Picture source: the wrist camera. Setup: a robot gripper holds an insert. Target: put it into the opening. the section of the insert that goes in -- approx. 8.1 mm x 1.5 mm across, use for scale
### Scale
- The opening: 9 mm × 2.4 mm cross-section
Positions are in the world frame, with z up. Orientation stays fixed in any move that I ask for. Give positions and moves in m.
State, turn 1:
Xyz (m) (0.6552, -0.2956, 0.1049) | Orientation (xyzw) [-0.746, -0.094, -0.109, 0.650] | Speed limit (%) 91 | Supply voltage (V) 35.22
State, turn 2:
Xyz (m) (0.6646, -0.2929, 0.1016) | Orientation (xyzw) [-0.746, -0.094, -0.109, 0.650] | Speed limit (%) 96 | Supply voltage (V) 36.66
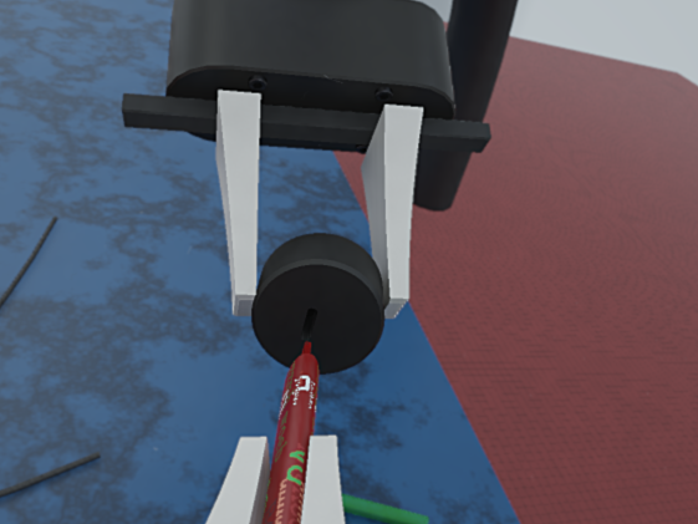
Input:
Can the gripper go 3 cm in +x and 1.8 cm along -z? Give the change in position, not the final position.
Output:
(0.0300, 0.0000, -0.0180)
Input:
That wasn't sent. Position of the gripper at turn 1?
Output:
(0.6552, -0.2956, 0.1049)
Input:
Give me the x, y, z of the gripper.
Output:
(0.6646, -0.2929, 0.1016)
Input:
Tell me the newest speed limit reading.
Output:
96%
